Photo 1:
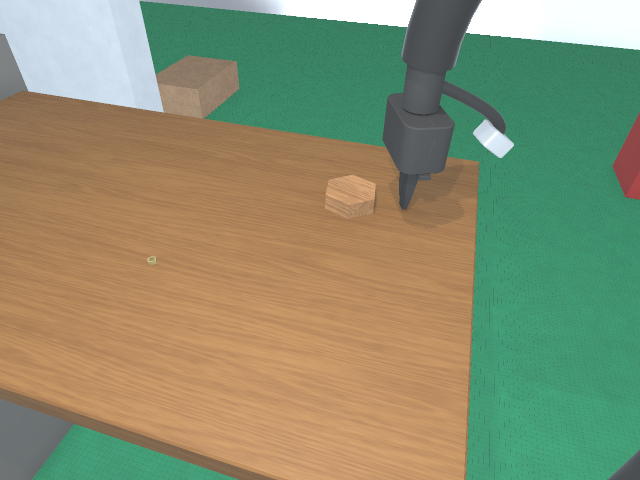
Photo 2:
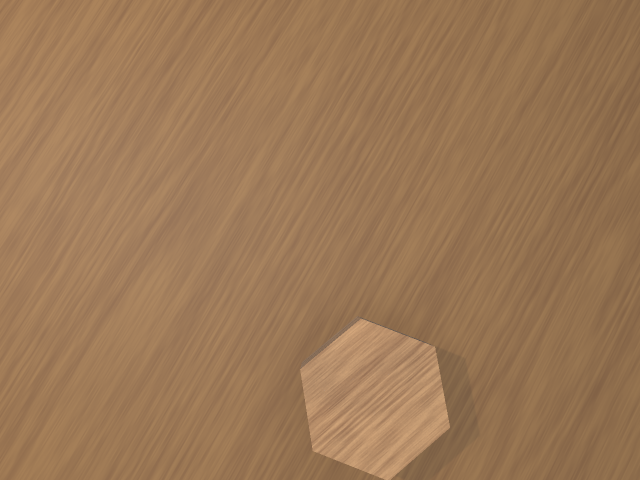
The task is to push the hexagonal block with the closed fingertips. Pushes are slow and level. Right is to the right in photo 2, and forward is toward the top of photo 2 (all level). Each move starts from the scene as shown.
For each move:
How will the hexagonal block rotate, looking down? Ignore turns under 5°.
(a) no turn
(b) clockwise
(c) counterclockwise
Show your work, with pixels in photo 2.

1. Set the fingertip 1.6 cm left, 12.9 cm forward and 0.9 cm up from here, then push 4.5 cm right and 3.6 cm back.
Center of mass: (371, 393)
Path: (276, 268) to (366, 340)
Looking along the push, its line passes 1.9 cm left of the center of mass.
Pushing on the left turns it clockwise.
Answer: b

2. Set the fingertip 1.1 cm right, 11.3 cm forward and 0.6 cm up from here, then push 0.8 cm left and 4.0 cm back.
Center of mass: (371, 393)
Path: (328, 299) to (313, 379)
Looking along the push, its line passes 3.1 cm right of the center of mass.
Pushing on the right turns it counterclockwise.
Answer: c

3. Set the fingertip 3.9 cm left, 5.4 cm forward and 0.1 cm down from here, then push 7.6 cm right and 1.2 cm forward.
Center of mass: (371, 393)
Path: (232, 414) to (378, 389)
The line of the push goes through the center of mass.
That leaves almost no lever to turn it.
Answer: a

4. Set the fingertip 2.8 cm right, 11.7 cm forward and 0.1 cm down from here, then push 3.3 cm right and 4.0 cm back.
Center of mass: (371, 393)
Path: (361, 291) to (424, 368)
Looking along the push, its line passes 2.9 cm left of the center of mass.
Pushing on the left turns it clockwise.
Answer: b
